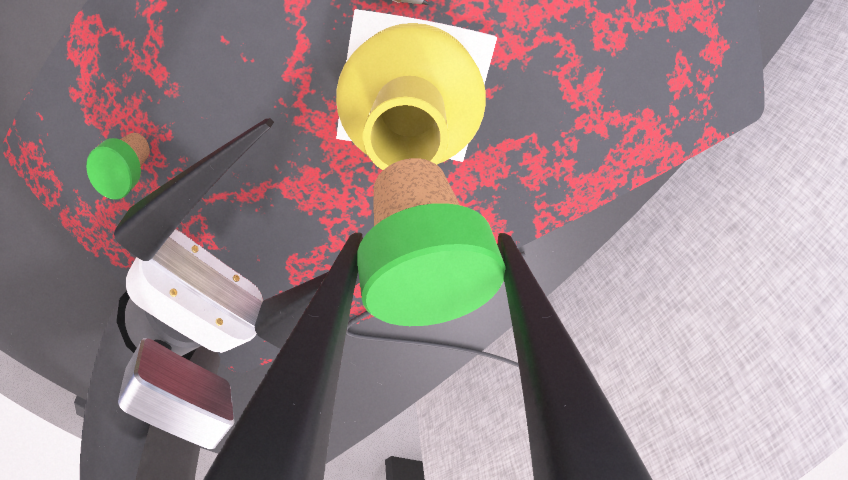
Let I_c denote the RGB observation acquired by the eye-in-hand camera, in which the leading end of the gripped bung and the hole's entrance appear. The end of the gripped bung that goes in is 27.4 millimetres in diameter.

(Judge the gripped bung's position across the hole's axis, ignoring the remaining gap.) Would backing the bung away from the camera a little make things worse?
Yes

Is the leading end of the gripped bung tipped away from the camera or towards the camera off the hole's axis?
towards

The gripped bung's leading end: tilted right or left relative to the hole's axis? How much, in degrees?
left, 13°
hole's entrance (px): (405, 138)
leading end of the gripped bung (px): (409, 186)
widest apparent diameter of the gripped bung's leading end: 72 px
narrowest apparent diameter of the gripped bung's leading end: 52 px
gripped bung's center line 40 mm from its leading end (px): (435, 292)
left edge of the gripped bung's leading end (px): (373, 188)
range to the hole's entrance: 15.8 cm
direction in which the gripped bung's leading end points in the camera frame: [-0.19, -0.77, 0.61]
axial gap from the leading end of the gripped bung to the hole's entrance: 35 mm
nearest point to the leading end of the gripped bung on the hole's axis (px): (400, 178)
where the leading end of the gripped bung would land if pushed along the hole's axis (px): (413, 145)
